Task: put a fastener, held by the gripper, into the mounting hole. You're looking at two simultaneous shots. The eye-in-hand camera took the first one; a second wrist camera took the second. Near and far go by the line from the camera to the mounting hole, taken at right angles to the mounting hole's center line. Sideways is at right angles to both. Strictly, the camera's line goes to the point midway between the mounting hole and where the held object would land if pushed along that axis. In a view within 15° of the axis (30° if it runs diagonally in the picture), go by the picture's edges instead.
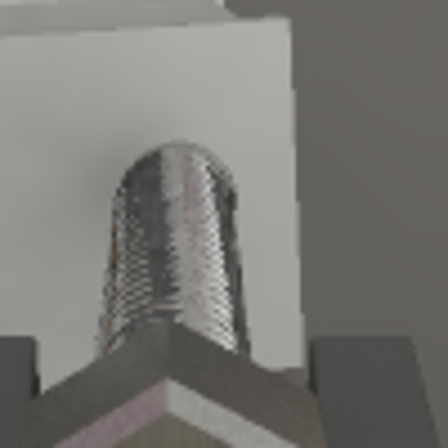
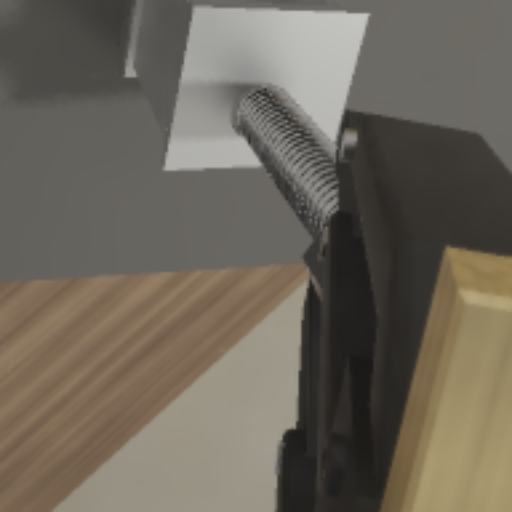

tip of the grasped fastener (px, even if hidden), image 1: (173, 205)
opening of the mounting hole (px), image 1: (177, 203)
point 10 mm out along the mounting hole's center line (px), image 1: (189, 225)
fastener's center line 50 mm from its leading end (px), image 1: (173, 388)
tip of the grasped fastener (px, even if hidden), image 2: (265, 113)
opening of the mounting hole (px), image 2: (261, 112)
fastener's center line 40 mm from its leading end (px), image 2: (322, 186)
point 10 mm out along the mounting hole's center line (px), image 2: (275, 134)
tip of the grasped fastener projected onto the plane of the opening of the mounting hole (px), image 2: (263, 109)
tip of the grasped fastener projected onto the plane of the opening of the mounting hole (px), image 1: (170, 201)
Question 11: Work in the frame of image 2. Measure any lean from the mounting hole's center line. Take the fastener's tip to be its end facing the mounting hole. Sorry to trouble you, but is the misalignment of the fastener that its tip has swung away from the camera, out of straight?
Yes
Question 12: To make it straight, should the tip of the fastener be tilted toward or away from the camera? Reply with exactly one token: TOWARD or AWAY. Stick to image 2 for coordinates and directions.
TOWARD
